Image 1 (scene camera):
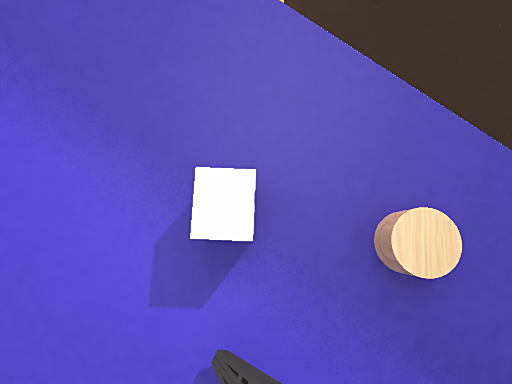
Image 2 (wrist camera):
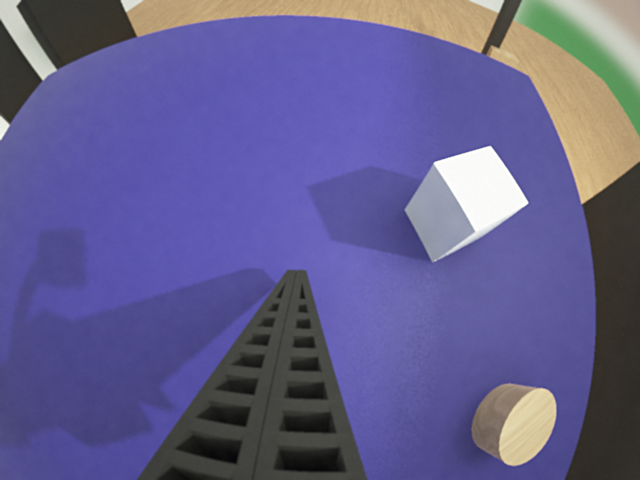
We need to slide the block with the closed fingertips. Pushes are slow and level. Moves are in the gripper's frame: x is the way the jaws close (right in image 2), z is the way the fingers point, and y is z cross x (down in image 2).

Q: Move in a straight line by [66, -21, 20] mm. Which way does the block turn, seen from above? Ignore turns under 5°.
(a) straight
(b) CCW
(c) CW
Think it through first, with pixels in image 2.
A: The push goes from [297, 278] to [434, 221].
In image 2, it goes mostly right.
The center of mass is at [463, 206]. Projected to the push's height, it's at [457, 212].
The push's line passes through the center of mass.
Pushing right, through the center of mass, slides it with almost no turn.
Answer: a

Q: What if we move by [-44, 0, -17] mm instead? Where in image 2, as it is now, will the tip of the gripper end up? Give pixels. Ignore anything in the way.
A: [187, 295]

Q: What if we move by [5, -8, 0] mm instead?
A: [309, 263]

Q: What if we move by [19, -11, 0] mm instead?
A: [342, 256]
